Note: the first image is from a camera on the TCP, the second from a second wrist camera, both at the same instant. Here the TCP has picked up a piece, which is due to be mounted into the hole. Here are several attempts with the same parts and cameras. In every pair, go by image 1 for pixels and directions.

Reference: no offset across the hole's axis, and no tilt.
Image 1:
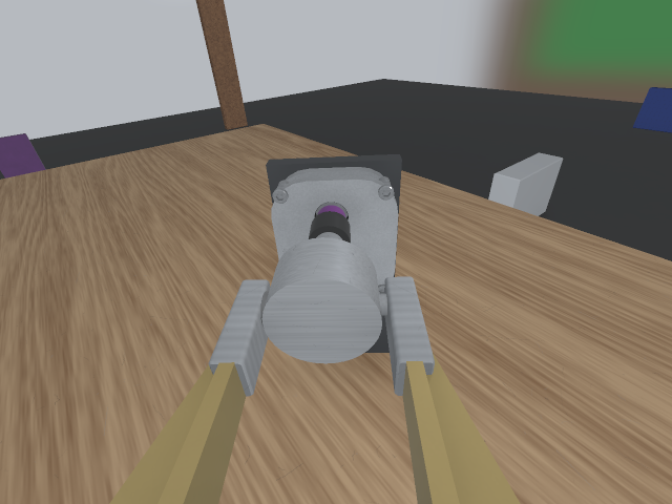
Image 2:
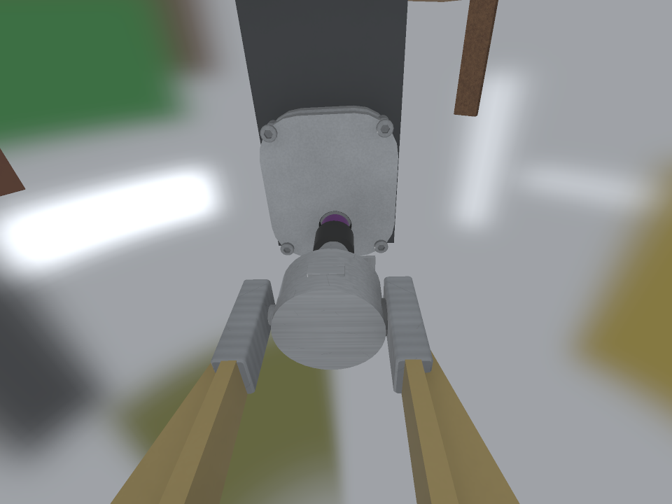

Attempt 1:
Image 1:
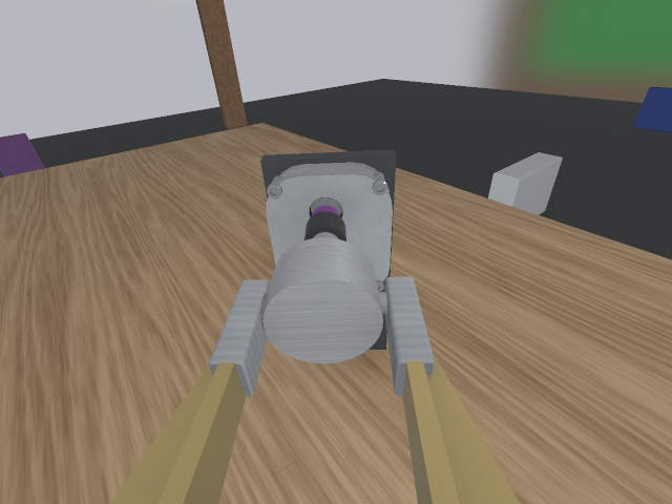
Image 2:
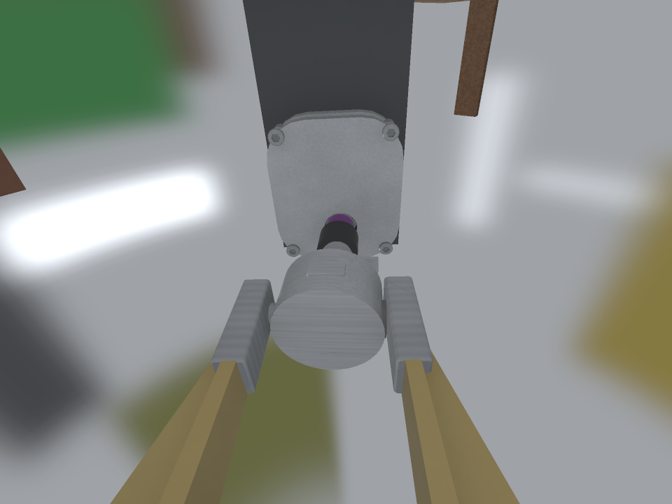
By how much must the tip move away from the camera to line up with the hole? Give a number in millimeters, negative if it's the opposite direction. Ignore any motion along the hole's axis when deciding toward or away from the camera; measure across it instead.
-1.6
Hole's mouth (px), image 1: (325, 212)
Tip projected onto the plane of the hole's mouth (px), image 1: (326, 216)

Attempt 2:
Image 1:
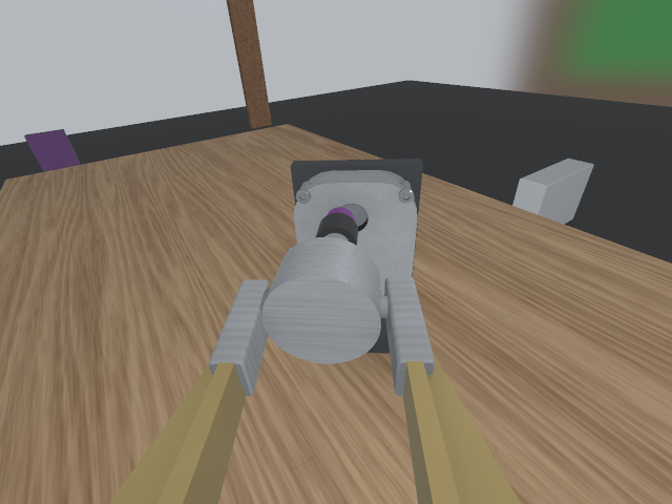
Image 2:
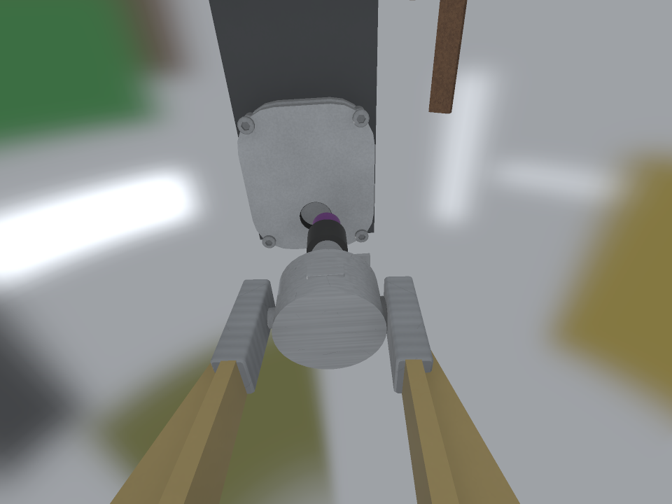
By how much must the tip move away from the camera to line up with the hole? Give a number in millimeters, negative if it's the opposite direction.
1.0
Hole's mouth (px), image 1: (351, 218)
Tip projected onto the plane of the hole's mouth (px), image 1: (341, 215)

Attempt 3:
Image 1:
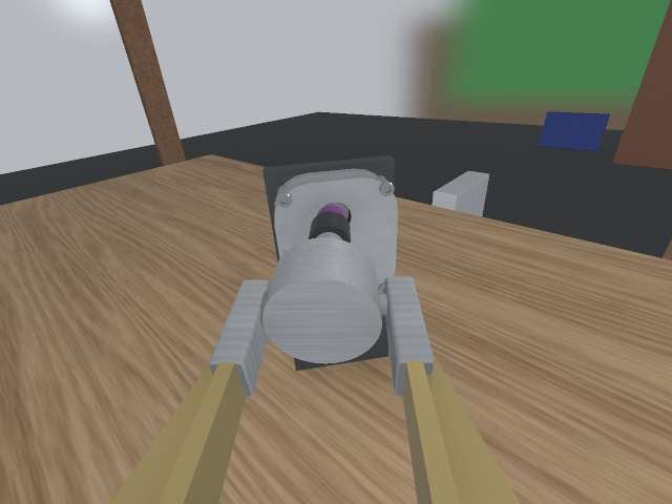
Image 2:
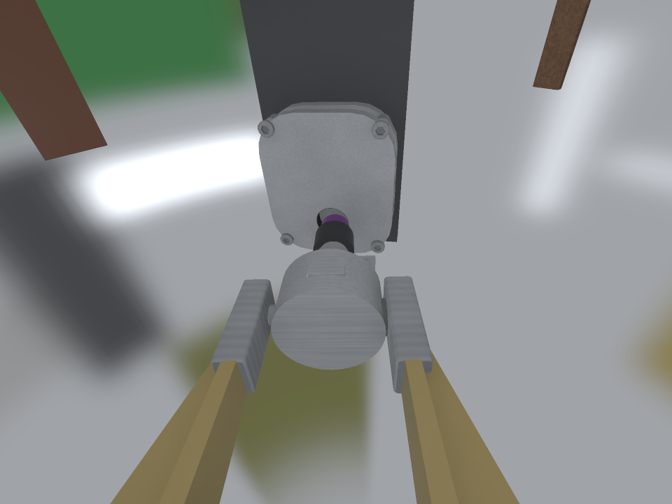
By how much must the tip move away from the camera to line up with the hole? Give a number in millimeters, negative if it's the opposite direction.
1.4
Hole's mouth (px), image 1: (334, 218)
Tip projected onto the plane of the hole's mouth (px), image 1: (331, 216)

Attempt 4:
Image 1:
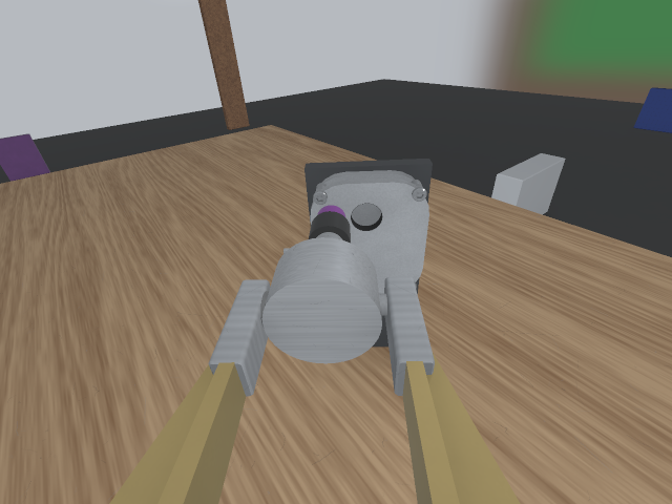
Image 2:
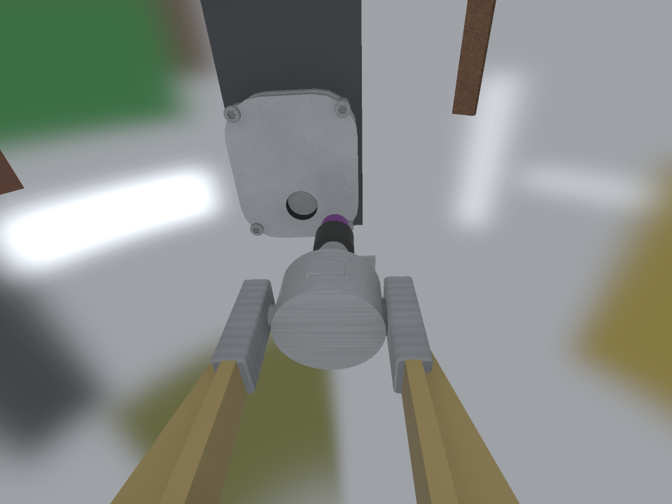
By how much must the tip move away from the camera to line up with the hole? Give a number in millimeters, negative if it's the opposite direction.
5.2
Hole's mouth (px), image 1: (366, 217)
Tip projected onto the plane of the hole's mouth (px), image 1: (332, 207)
